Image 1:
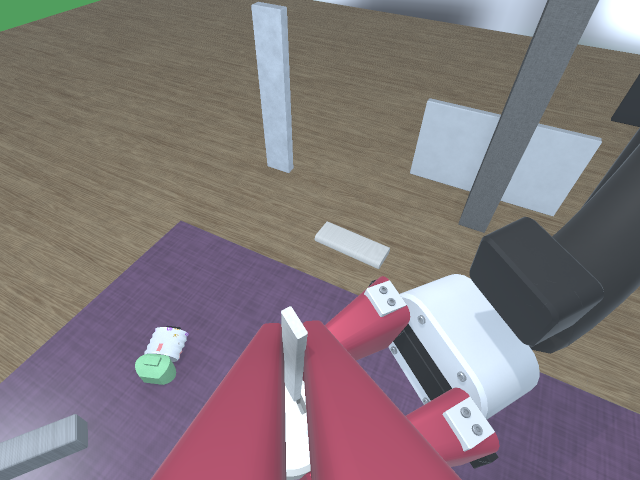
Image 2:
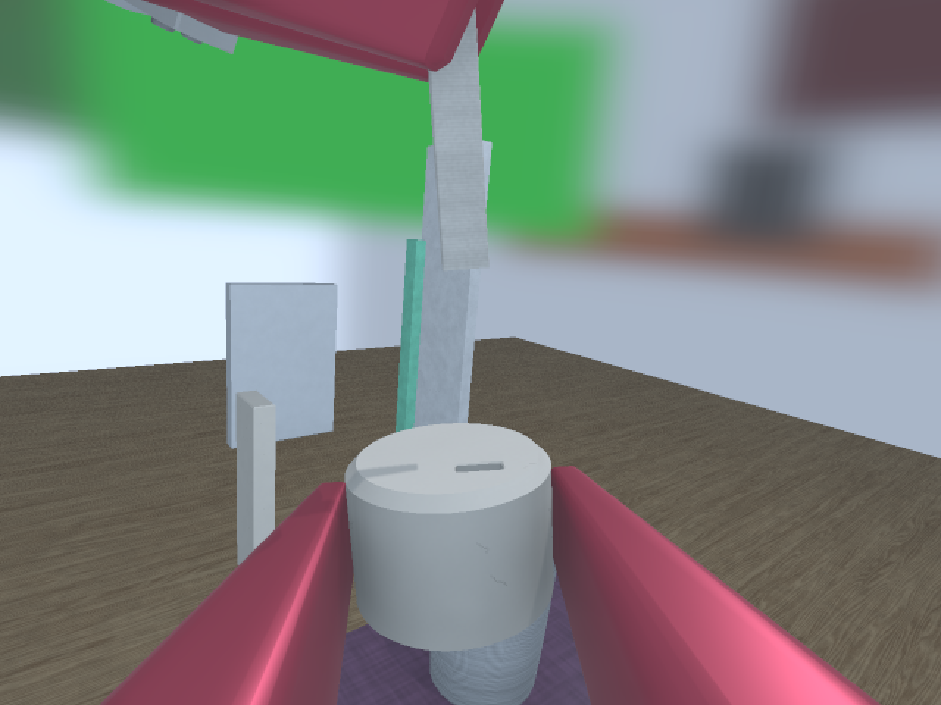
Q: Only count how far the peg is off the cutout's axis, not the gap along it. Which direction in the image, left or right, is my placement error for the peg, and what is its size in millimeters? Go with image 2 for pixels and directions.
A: Left, 0.8 mm
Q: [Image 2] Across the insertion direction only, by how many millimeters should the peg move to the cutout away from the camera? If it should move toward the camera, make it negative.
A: -4.6 mm
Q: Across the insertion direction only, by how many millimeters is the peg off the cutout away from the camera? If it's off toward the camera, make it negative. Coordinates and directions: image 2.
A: +4.6 mm
